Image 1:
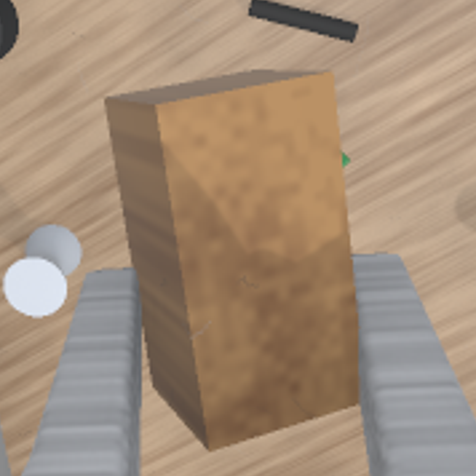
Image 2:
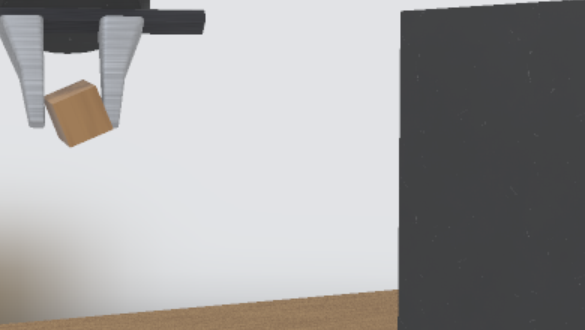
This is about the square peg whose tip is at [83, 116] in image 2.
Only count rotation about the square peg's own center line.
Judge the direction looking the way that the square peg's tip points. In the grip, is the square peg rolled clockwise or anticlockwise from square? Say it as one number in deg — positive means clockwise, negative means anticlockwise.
23.2
